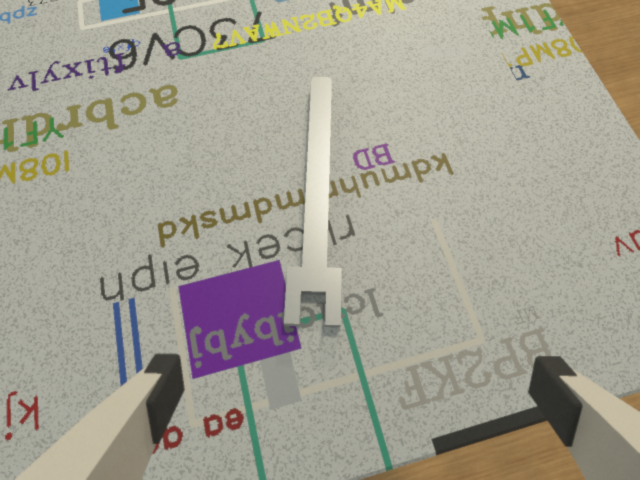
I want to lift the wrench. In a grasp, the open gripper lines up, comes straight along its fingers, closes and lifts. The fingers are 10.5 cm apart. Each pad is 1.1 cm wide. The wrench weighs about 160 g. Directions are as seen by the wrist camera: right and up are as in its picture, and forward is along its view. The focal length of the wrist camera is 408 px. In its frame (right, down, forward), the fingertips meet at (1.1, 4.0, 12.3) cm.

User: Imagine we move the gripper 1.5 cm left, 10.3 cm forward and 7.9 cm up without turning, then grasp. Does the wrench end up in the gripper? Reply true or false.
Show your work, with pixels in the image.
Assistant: Open fingertips: (217, 170) and (407, 171)
Their height above the table: 2.5 cm
Way in: clear.
Between the pads: nothing. They close 1.8 cm short of it.
Answer: false
